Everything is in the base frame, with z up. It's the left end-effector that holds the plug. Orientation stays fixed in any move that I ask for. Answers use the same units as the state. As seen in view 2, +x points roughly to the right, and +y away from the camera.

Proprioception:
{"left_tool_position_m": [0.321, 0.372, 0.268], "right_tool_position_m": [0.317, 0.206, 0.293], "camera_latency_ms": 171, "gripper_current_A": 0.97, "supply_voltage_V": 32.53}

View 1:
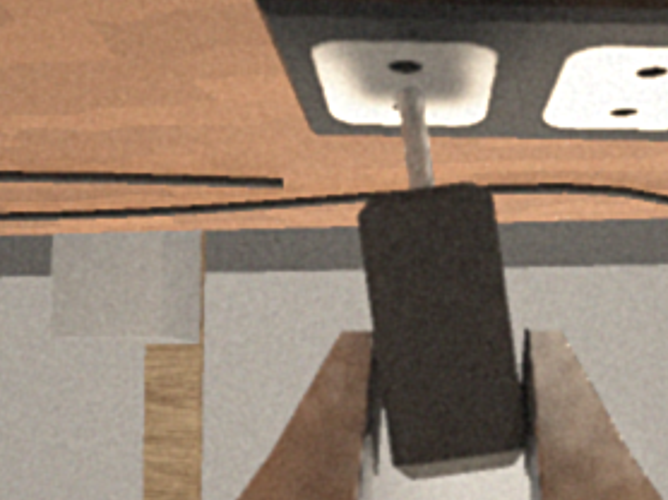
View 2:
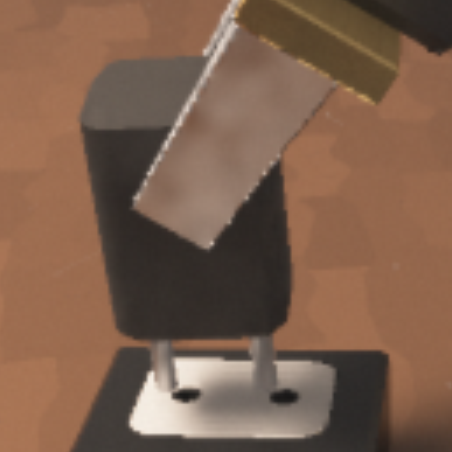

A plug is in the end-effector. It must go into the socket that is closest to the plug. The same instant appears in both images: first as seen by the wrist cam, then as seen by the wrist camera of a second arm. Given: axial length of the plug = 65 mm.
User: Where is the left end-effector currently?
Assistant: [0.321, 0.372, 0.268]
